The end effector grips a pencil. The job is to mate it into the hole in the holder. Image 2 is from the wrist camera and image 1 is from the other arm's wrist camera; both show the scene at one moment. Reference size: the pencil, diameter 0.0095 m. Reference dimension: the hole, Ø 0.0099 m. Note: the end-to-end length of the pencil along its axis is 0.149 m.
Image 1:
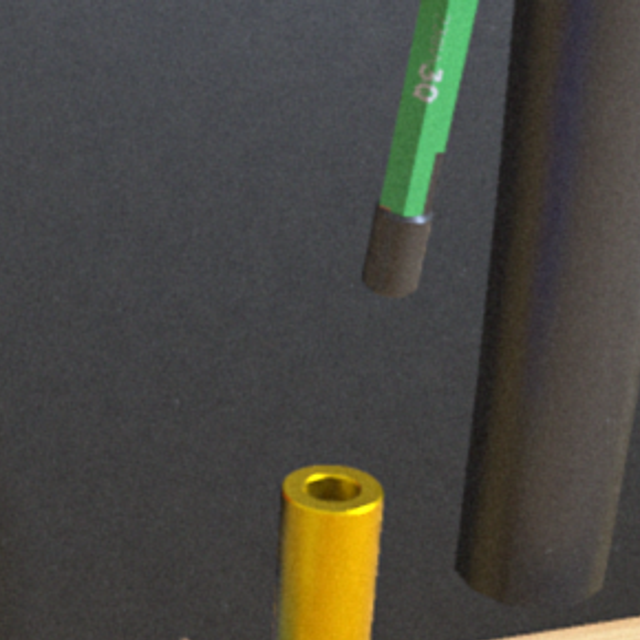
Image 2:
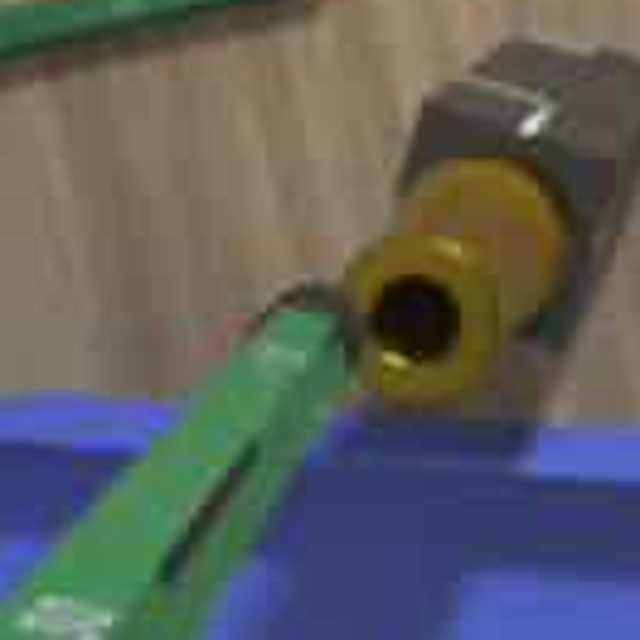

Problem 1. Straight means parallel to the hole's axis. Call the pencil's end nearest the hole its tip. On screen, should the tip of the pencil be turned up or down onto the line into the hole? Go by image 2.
up

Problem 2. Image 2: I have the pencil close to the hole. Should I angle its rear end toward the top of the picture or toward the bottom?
Bottom

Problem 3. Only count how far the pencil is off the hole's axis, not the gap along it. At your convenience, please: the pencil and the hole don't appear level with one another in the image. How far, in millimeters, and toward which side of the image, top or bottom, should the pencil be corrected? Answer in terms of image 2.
Toward the bottom, 7.3 mm

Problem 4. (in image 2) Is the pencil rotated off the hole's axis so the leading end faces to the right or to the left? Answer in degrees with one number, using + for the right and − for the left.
-7

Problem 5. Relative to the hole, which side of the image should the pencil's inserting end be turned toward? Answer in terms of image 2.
Right
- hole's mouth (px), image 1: (332,487)
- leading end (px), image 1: (388,286)
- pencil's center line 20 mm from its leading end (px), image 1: (411,174)
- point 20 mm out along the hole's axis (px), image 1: (340,386)
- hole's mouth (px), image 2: (415,319)
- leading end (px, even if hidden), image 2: (316,332)
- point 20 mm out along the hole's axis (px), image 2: (378,364)
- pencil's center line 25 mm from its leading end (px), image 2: (281,378)
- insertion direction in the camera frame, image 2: [0.10, -0.19, 0.98]
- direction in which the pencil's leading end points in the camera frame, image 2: [-0.02, -0.11, 0.99]
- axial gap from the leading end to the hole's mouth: 37.2 mm
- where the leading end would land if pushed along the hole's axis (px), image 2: (395,253)
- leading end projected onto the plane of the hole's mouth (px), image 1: (370,481)

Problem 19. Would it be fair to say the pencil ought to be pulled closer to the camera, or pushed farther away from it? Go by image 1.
pulled
